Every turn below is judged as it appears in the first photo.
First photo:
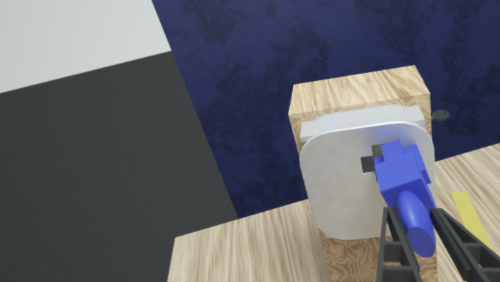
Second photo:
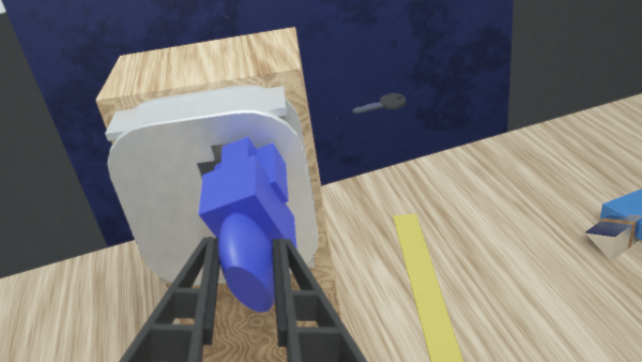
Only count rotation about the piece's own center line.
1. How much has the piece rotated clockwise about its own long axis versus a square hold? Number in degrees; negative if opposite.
-28
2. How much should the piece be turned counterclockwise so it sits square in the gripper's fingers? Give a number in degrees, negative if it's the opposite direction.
-28
